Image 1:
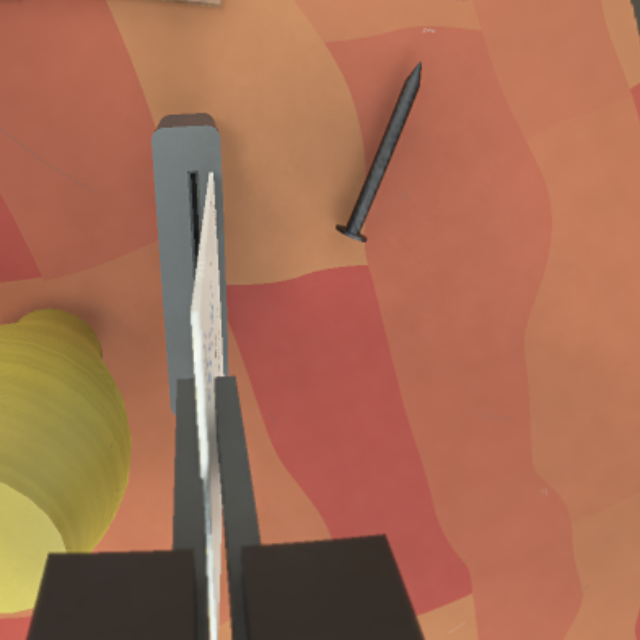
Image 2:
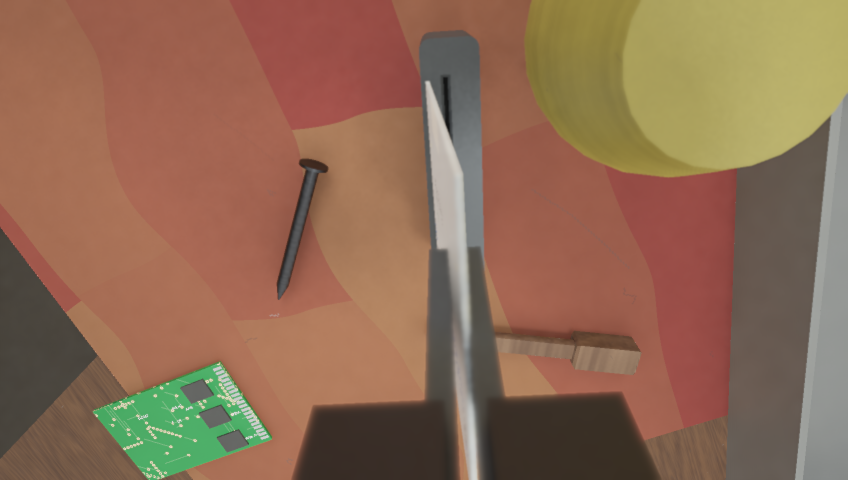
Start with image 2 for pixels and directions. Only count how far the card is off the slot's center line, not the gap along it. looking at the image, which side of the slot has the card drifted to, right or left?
left
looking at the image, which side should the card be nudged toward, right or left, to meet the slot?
right
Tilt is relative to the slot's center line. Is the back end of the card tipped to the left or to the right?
right
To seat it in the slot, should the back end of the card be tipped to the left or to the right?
left
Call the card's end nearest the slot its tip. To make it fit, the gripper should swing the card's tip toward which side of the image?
Right
